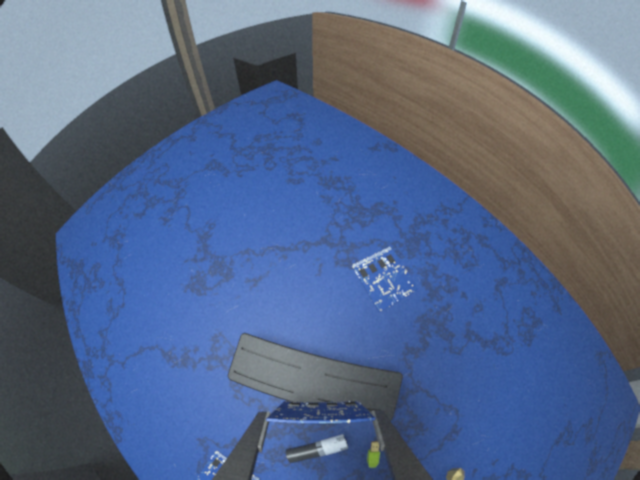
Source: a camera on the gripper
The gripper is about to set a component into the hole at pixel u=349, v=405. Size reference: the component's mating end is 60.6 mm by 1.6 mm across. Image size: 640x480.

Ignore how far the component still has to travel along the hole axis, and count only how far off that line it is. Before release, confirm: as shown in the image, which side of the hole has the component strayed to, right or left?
Left
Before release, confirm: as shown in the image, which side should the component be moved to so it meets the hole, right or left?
Right
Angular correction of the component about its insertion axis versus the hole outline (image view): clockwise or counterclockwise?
clockwise
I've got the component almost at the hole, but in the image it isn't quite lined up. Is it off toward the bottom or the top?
top
